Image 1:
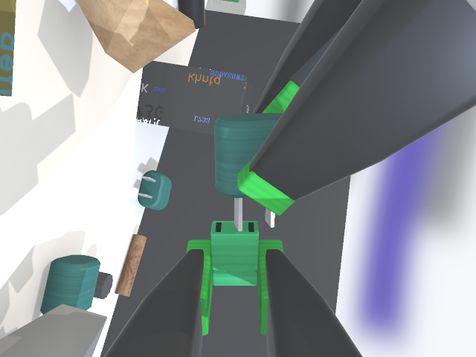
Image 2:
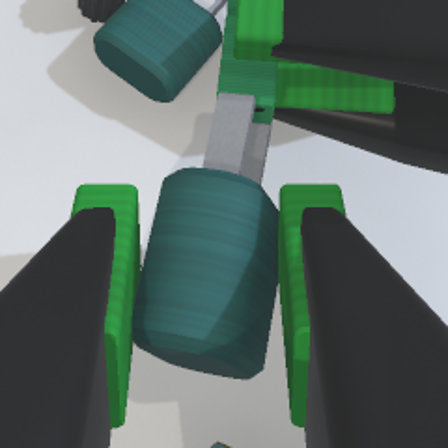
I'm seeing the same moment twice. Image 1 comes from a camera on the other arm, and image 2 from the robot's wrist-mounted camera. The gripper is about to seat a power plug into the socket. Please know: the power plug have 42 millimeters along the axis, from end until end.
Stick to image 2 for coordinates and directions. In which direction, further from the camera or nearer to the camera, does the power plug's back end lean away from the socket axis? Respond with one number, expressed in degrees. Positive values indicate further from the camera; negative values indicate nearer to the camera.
0
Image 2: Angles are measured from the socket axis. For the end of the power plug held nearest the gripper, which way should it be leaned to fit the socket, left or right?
right
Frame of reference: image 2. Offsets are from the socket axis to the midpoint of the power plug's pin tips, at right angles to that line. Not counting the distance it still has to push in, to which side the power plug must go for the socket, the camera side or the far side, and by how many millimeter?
To the far side, 7.4 mm.
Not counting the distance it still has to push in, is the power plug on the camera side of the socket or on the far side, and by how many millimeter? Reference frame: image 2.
On the camera side, 7.4 mm.
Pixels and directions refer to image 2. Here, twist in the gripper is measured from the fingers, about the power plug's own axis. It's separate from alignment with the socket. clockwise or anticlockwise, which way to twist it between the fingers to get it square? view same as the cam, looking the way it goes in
clockwise
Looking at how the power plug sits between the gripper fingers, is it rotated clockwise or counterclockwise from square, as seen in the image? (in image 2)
Counterclockwise
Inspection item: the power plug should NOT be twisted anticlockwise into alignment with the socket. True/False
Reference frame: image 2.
True
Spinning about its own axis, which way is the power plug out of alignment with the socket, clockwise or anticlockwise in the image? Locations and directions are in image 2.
It's out anticlockwise.
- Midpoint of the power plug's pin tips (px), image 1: [254, 226]
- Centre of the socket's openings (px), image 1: [234, 227]
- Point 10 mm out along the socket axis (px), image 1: [234, 204]
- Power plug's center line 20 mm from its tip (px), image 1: [254, 177]
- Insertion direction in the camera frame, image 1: [0.00, 0.91, 0.42]
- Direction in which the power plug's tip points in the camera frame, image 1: [0.00, 0.94, 0.33]
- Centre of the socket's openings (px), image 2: [243, 120]
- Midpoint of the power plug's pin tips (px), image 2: [246, 109]
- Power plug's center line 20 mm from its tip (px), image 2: [223, 221]
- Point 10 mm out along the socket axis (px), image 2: [238, 173]
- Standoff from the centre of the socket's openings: 0.6 mm
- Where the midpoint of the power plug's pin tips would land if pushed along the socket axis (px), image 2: [246, 106]
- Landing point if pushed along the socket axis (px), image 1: [254, 227]
